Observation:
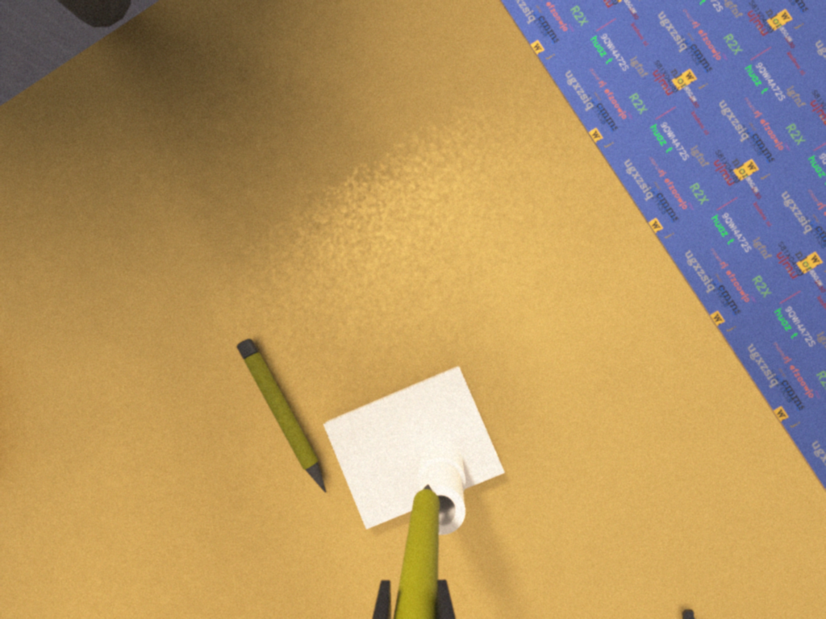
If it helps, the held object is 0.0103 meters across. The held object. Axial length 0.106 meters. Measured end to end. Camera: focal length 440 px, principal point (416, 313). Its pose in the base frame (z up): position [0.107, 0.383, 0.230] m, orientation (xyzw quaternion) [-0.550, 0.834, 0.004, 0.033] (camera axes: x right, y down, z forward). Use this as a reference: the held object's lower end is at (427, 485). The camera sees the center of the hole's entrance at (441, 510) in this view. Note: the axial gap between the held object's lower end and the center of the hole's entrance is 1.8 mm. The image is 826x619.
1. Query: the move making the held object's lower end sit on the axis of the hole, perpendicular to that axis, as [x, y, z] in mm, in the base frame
[-12.7, -0.7, 0.0]
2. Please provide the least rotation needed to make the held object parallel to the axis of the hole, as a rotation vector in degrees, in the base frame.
[0, 0, 0]
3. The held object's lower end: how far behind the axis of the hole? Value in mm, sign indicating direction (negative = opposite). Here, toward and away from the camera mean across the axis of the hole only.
-11
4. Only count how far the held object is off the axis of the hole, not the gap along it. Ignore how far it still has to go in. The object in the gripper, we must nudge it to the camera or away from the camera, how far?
Away from the camera, 11 mm.
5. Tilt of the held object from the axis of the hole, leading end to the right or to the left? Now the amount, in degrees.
0 degrees
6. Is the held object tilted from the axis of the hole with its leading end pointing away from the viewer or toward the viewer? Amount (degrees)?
0 degrees
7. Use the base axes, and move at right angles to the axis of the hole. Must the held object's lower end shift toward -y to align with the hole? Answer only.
Yes
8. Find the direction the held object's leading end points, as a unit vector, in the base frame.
[0.00, 0.00, -1.00]
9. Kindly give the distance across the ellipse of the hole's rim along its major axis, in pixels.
30 px
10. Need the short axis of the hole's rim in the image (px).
29 px
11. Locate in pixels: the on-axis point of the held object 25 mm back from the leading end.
(425, 508)
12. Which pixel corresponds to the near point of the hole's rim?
(441, 495)
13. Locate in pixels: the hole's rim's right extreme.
(455, 511)
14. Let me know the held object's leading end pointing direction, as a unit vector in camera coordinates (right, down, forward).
[0.06, 0.03, 1.00]
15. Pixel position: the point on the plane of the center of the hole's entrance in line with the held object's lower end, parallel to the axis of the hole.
(428, 483)
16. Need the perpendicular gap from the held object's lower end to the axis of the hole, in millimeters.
13 mm
